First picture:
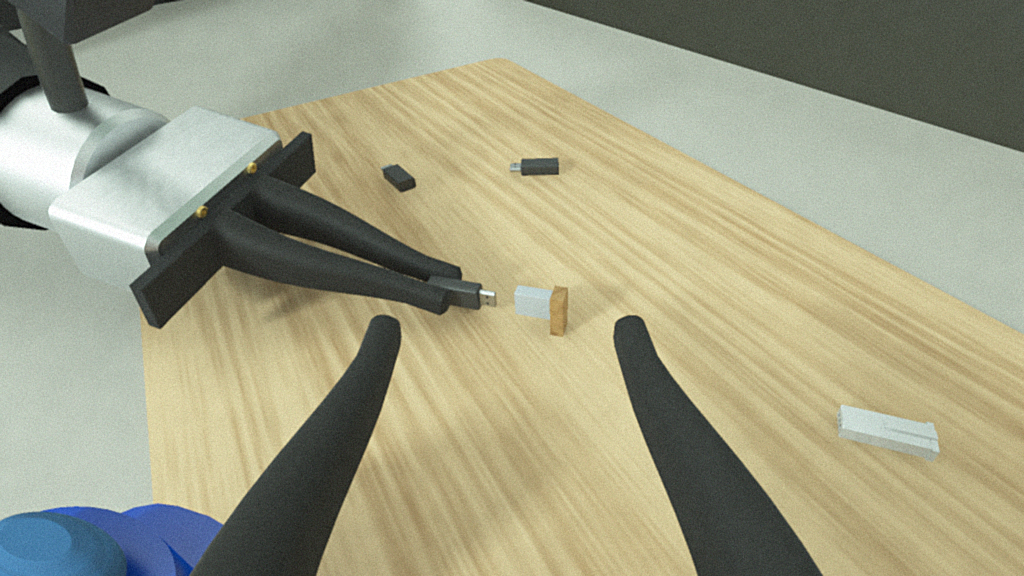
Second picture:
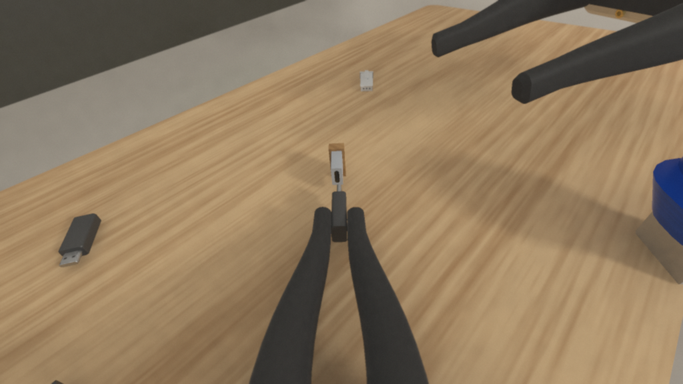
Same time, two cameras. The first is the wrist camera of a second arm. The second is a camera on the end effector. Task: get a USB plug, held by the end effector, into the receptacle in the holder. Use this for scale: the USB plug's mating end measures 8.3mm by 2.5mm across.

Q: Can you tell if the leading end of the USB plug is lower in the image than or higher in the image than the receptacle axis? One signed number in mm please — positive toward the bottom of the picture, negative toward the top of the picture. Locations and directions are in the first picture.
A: +1.5

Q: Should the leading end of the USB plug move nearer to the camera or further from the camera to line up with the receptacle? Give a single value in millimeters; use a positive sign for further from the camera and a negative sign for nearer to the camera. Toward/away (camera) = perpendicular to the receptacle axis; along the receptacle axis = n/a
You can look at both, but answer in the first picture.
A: +0.2

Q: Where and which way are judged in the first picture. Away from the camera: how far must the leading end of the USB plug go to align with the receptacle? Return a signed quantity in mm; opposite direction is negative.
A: +0.2

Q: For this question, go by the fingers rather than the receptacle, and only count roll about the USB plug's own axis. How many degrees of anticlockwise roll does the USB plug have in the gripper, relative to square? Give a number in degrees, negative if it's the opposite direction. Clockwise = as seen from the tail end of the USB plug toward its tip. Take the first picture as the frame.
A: +2

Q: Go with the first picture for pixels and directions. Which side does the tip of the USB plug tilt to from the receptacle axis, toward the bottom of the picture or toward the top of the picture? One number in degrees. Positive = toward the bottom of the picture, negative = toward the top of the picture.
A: 0

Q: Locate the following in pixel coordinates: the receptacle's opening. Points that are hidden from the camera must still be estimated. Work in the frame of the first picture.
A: [517, 299]

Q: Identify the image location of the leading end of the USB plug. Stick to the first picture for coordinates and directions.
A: [495, 299]

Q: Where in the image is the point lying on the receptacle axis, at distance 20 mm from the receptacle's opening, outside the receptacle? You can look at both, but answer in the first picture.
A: [473, 292]

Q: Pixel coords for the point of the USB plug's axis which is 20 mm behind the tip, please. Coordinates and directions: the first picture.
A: [452, 292]

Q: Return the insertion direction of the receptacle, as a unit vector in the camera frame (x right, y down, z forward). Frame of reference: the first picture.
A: [0.95, 0.15, -0.26]

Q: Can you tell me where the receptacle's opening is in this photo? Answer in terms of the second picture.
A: [337, 176]

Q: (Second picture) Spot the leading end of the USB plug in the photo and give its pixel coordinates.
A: [339, 189]

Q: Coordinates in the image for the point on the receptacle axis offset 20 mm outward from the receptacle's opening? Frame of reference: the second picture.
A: [336, 203]

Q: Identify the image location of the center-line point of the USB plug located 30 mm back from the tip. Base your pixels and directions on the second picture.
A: [339, 234]

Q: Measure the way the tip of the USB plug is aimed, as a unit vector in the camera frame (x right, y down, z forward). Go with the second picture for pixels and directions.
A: [0.00, -0.68, 0.74]

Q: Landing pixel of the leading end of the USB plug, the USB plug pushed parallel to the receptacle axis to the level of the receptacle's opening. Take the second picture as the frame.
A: [339, 178]

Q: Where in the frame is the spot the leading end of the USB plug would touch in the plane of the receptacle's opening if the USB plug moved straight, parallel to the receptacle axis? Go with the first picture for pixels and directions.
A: [516, 303]
